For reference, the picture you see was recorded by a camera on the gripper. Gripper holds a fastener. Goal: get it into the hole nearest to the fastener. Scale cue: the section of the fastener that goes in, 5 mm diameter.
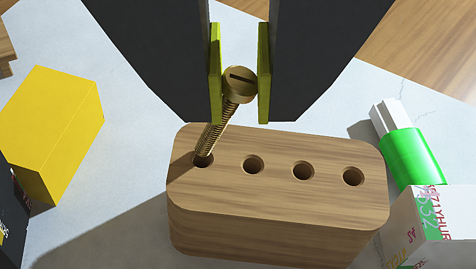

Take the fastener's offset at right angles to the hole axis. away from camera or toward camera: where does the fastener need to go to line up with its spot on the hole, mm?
toward camera, 1.8 mm

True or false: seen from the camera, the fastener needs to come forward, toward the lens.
True

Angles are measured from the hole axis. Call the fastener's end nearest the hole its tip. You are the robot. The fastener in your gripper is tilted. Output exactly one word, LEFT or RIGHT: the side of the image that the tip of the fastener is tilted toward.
LEFT

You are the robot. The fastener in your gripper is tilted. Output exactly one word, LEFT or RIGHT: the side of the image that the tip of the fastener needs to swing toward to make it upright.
RIGHT

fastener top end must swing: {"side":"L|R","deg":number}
{"side":"L","deg":15.2}
